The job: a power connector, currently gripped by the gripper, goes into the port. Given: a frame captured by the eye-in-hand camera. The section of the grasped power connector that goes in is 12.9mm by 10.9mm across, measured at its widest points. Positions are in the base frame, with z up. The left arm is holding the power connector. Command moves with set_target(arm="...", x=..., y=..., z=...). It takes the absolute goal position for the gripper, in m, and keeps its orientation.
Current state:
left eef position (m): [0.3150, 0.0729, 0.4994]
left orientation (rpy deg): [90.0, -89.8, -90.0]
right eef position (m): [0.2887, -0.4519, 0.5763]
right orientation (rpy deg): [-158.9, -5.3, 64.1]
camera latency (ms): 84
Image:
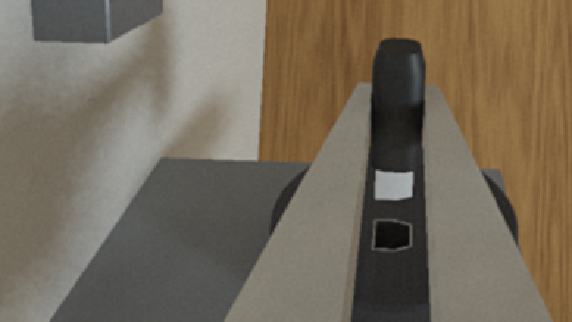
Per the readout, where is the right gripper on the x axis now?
0.2887 m
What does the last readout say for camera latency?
84 ms
